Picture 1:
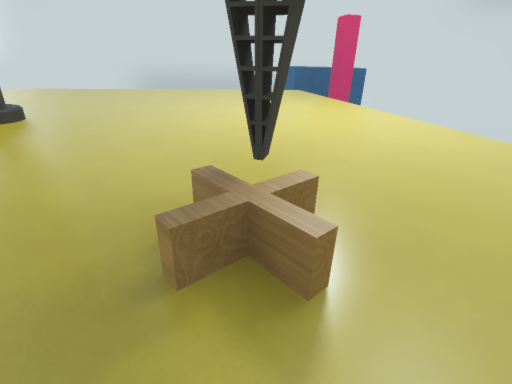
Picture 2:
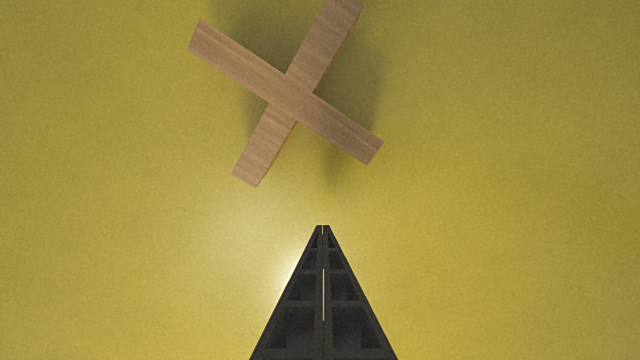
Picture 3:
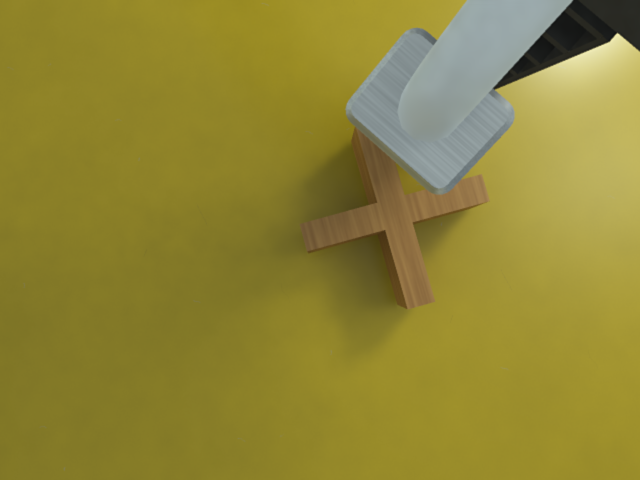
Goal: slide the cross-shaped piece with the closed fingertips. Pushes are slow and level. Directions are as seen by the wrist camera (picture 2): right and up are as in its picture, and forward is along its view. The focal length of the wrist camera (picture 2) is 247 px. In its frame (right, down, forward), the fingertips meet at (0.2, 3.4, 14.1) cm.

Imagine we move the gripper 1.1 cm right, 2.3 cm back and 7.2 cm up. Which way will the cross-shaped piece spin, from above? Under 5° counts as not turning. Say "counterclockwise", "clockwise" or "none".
counterclockwise

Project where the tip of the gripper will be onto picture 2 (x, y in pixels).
(345, 99)
